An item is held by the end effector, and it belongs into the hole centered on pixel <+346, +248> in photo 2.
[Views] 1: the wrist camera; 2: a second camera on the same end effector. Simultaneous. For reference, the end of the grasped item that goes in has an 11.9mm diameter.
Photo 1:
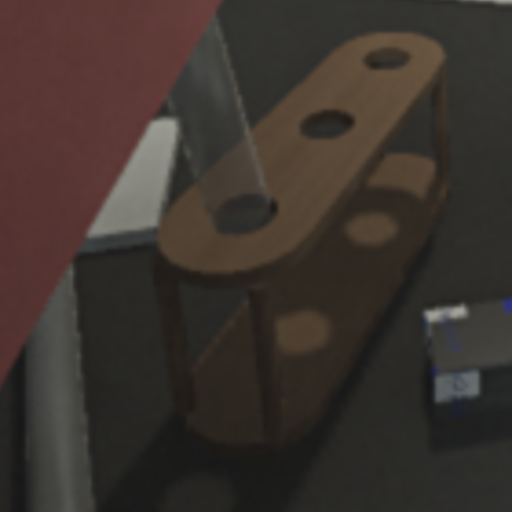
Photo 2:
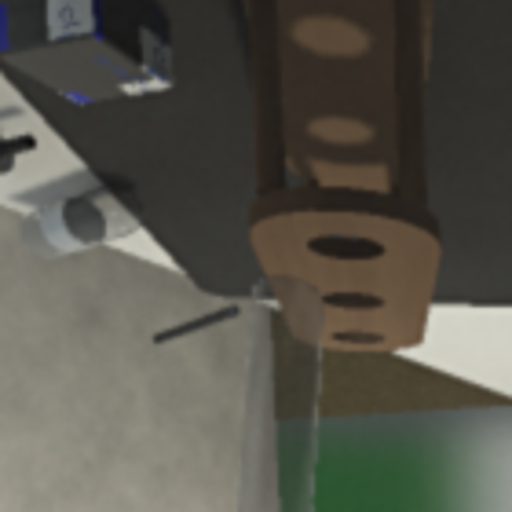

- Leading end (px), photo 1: (240, 212)
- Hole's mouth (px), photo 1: (245, 213)
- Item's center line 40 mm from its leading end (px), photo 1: (195, 72)
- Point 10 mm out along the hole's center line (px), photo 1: (240, 175)
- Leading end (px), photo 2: (289, 292)
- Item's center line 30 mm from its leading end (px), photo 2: (279, 453)
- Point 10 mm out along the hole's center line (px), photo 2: (348, 301)
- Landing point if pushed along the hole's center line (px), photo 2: (285, 218)
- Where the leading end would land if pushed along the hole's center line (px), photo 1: (246, 264)
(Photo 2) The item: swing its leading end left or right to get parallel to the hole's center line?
Left
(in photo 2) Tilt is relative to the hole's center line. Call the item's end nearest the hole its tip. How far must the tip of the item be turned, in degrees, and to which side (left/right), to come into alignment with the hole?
5 degrees, left
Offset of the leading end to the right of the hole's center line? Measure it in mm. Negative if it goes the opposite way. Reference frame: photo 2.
-10.5
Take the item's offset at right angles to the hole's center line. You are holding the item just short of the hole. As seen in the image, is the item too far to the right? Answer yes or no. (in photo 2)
No
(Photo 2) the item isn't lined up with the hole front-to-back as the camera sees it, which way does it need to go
back, away from the camera
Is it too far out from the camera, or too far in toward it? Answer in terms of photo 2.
Too far in toward the camera, 13.6 mm.
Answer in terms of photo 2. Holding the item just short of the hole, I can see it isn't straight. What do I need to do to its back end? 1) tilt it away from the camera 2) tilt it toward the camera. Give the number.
1
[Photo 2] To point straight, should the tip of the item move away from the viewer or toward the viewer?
toward
